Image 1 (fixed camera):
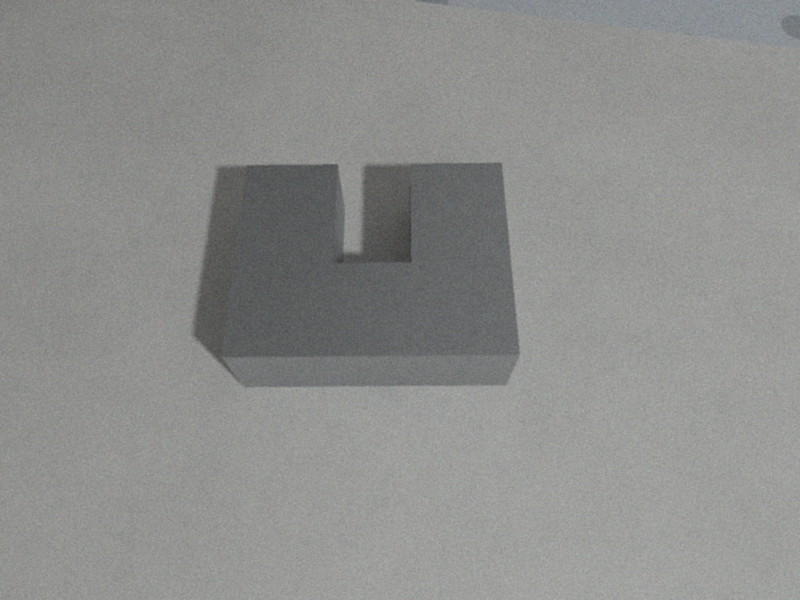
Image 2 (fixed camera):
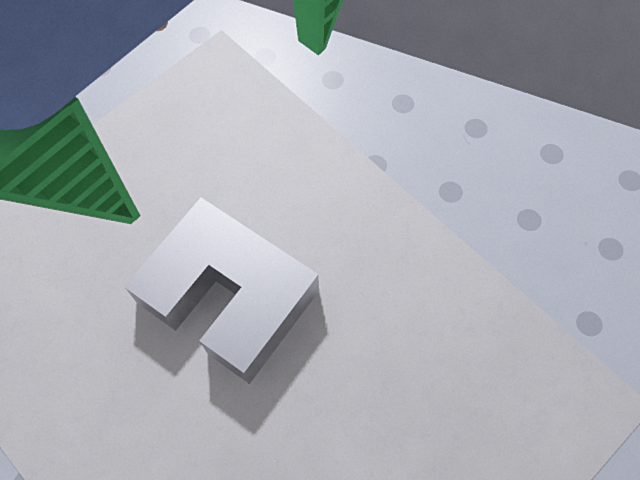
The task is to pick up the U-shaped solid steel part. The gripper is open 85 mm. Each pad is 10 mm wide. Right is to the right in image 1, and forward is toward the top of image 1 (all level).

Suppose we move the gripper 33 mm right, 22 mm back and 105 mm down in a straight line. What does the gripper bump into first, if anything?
Nothing
